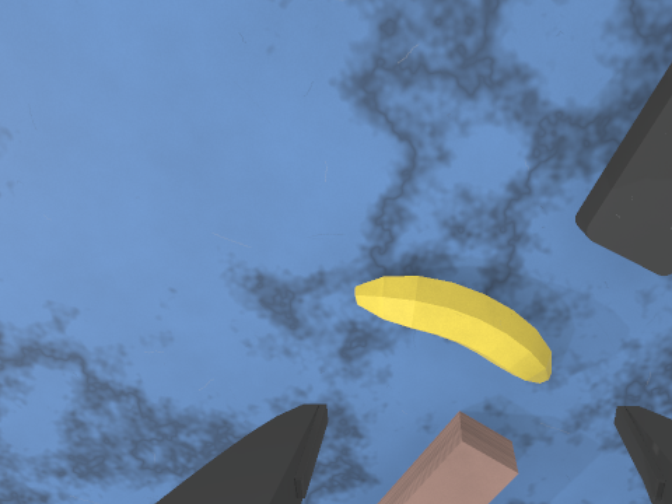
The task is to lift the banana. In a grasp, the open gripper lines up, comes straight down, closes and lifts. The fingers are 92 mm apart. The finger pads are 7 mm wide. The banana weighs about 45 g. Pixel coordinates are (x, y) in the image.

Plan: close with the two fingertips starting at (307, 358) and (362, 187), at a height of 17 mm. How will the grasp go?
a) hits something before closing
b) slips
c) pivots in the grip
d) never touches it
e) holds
d
